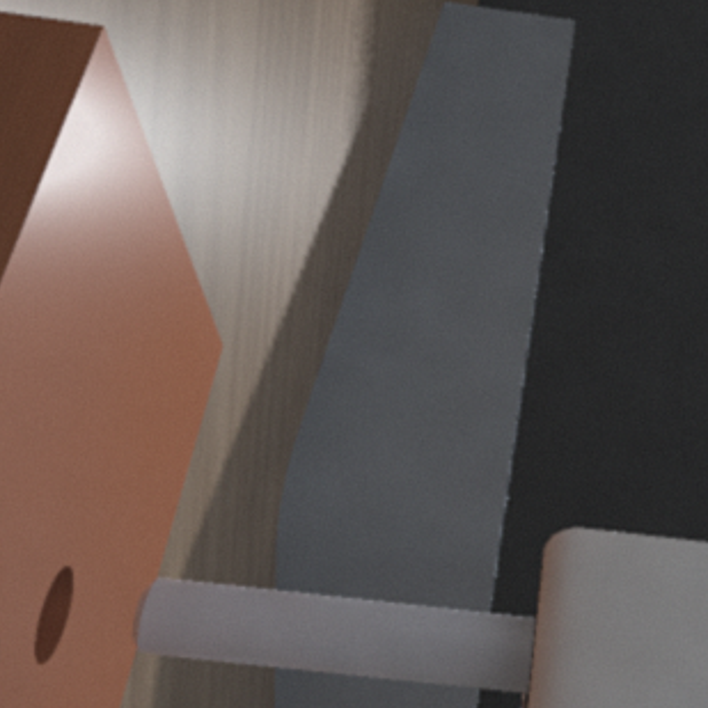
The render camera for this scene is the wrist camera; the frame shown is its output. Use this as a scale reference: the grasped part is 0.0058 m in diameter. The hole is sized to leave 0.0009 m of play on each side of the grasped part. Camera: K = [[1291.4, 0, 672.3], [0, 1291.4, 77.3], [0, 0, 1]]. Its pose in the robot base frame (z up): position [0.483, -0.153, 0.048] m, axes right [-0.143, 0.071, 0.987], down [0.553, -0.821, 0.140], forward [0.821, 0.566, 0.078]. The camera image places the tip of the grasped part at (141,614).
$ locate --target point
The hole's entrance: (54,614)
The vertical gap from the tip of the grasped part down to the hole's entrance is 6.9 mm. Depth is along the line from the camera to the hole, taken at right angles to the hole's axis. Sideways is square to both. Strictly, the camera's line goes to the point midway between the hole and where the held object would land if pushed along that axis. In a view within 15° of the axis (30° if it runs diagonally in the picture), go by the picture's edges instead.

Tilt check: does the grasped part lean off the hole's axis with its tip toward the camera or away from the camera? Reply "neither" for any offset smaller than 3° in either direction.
neither
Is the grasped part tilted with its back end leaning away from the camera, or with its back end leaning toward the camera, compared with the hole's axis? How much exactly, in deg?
0°
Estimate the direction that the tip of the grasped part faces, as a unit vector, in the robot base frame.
[0.00, 0.00, -1.00]
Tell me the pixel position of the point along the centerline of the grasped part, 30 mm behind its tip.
(504,652)
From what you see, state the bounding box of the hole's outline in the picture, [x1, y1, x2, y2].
[34, 565, 73, 665]
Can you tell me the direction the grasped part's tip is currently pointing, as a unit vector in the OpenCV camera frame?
[-0.99, -0.14, -0.08]
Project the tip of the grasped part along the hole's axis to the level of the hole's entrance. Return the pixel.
(56,605)
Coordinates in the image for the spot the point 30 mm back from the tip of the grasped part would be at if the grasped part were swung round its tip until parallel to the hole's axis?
(504,652)
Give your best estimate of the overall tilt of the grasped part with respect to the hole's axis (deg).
0°
